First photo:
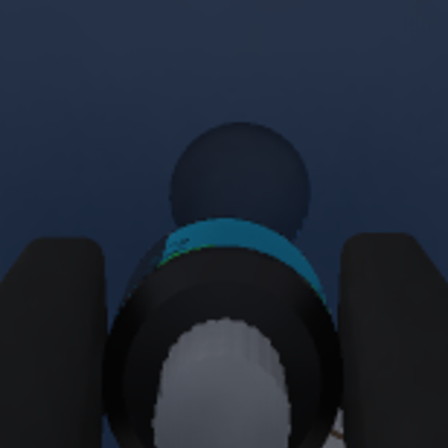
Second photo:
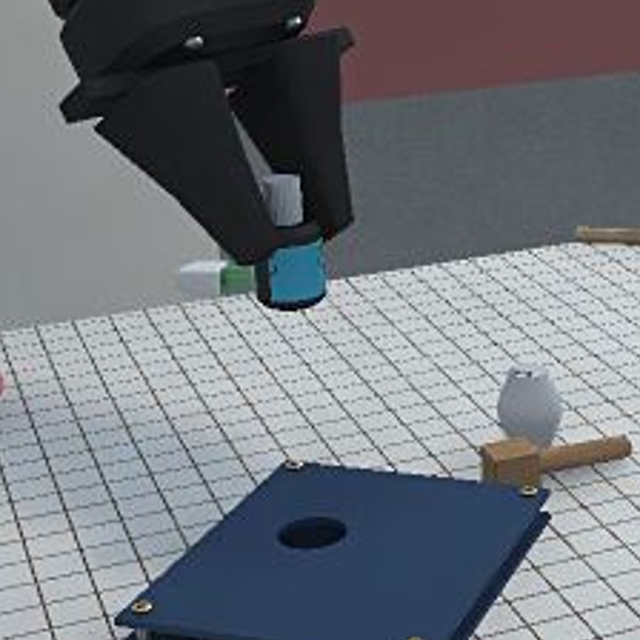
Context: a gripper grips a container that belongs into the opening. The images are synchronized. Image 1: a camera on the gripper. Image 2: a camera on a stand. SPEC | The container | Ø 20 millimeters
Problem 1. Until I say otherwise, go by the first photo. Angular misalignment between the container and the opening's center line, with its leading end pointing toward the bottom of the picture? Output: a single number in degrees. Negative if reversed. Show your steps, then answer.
Leading end at [223, 318]
30 mm back along its center line: [222, 401]
If it were straight, that would be at [221, 409]
The difference has a component of 7.9 px toward the top of the picture
At about 13.5 px/mm, that's 7.9 / 13.5 = 0.6 mm
Its tail end leans asin(0.6 / 30) = 1° that way, so its leading end points toward the bottom of the picture
=> 1
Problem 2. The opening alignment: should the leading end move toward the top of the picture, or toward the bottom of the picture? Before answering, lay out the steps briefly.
Leading end at [223, 318], opening at [240, 193]
Gap along the axis ≈ 73.6 mm
Pushed straight in, it lands at [226, 203]
Its miss has a component of 9.6 px toward the bottom of the picture
Scale that way ≈ 6.78 px/mm
Offset = 9.6 / 6.78 = 1.4 mm
=> Up
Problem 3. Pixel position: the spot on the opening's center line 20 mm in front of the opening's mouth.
[241, 215]
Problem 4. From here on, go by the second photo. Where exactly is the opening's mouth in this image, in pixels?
[312, 532]
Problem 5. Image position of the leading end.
[292, 301]
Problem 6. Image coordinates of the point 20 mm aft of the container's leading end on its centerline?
[286, 235]
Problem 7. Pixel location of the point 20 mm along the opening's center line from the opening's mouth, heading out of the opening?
[306, 473]
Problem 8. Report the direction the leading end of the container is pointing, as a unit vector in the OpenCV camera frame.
[0.00, 0.91, 0.41]
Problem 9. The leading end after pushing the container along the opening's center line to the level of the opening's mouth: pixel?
[314, 529]
